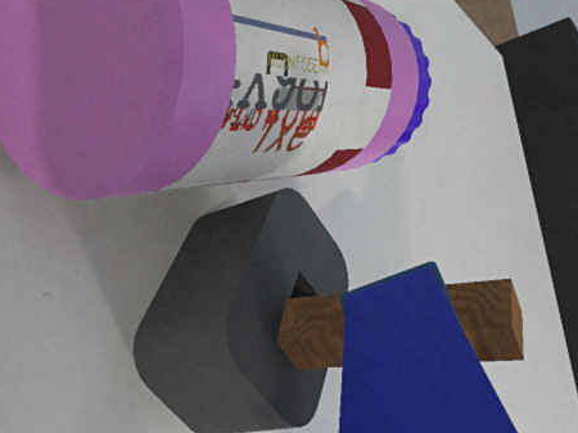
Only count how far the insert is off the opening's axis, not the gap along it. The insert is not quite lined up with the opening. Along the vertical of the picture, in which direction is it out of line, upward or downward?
Downward

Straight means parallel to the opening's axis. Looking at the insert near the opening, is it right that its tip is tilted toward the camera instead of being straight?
Yes

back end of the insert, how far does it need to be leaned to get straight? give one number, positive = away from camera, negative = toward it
-7°

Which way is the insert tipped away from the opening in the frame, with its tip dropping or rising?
rising

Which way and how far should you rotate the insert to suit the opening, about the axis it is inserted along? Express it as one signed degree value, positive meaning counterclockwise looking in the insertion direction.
-7°

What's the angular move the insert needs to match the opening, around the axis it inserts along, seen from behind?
7 degrees clockwise

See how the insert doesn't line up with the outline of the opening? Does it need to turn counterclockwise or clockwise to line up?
clockwise

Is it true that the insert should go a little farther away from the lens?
Yes

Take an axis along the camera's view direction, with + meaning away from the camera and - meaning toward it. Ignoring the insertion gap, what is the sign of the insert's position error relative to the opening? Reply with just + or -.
-
